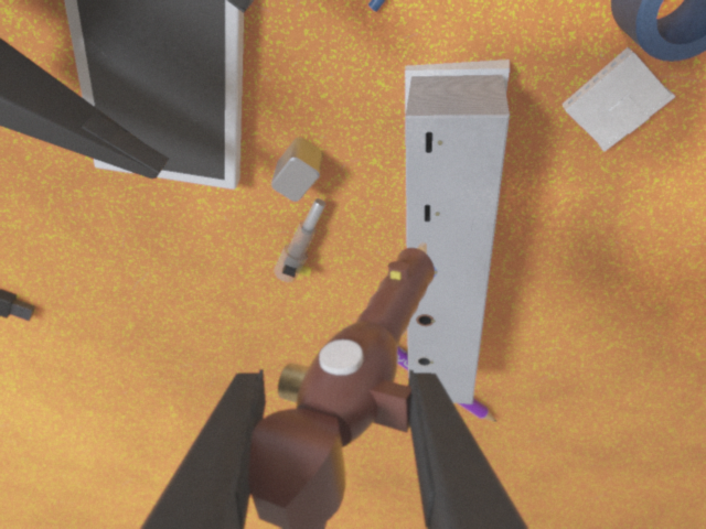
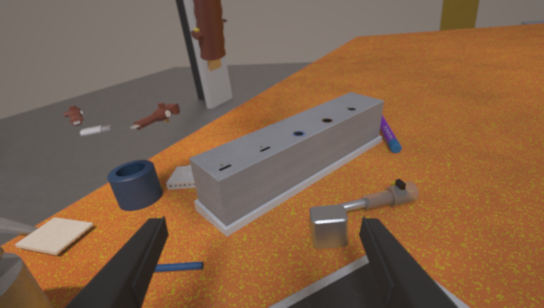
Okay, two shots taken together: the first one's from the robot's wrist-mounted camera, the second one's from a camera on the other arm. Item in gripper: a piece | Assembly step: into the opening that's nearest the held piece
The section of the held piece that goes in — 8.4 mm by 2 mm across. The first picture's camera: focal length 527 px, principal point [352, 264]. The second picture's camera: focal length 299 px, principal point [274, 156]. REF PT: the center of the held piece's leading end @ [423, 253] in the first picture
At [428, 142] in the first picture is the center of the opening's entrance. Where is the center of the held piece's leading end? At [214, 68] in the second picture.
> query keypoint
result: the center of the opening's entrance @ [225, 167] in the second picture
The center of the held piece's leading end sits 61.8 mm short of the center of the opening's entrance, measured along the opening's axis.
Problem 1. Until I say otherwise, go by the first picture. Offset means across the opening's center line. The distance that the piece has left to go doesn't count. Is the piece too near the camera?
No
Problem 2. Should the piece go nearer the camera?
Yes
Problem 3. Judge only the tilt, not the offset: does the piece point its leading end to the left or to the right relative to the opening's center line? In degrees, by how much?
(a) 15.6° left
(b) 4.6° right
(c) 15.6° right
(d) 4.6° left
c
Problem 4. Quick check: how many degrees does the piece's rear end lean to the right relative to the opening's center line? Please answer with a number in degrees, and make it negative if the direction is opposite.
-15.6
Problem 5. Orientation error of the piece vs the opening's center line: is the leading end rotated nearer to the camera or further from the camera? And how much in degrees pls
further, 6.1°
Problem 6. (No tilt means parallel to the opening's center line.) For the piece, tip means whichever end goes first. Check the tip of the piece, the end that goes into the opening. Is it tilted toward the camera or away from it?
Away from it
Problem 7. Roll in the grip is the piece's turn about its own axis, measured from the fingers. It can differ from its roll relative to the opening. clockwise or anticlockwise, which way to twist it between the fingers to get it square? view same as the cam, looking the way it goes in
clockwise
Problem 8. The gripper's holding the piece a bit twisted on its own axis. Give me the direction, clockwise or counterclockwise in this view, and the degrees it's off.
Counterclockwise, 7.2°
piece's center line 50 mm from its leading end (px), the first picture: [356, 368]
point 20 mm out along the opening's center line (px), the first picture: [426, 170]
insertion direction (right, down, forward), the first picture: [0.14, -0.66, 0.74]
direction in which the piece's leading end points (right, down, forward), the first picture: [0.40, -0.54, 0.74]
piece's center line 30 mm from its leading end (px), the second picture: [208, 10]
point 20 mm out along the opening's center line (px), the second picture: [221, 139]
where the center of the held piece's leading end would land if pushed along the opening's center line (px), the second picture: [228, 165]
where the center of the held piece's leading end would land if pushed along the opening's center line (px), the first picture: [430, 149]
